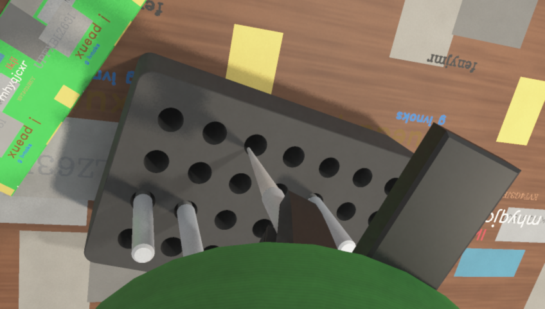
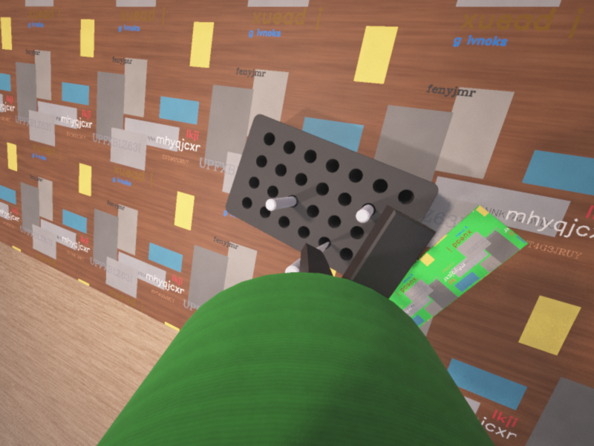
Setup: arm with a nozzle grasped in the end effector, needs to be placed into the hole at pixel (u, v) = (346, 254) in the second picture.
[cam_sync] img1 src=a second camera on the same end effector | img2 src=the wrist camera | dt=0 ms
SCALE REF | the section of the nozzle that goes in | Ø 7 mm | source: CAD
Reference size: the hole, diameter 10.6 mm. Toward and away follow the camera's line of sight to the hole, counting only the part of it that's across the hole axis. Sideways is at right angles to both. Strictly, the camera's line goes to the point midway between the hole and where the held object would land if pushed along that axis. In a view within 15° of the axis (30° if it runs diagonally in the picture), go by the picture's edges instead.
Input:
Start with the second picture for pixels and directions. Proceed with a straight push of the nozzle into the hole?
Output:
Not yet. Move the nozzle 14.3 mm to the right and 8.5 mm toward the bottom of the picture. Then push it straight in.
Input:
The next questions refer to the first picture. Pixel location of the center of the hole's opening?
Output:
(214, 133)
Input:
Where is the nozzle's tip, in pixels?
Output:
(248, 148)
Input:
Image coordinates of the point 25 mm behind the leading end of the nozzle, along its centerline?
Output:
(260, 173)
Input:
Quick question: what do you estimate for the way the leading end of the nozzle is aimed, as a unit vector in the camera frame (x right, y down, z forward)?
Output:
[-0.24, -0.40, 0.88]
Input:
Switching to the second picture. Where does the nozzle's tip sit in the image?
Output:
(328, 242)
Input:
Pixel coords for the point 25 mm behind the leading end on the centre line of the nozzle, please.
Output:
(321, 249)
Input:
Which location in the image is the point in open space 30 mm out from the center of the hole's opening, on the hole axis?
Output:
(339, 265)
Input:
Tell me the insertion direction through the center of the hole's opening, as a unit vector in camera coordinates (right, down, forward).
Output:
[0.35, -0.14, 0.93]
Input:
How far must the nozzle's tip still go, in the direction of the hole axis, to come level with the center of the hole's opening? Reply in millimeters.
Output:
1.1 mm
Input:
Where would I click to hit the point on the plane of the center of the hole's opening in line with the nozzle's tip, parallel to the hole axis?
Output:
(328, 242)
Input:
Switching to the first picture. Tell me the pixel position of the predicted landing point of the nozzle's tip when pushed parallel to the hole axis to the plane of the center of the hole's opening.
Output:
(247, 148)
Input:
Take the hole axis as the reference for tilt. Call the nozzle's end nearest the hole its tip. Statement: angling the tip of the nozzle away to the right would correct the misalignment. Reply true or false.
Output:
false
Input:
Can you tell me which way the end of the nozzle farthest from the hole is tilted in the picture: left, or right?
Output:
Left
